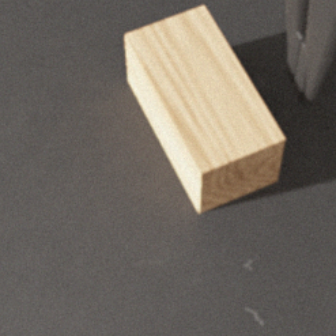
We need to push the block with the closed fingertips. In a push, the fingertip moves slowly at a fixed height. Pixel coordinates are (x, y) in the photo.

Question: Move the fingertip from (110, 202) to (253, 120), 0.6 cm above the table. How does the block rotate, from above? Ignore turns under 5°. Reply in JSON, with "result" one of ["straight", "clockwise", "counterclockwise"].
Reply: {"result": "counterclockwise"}
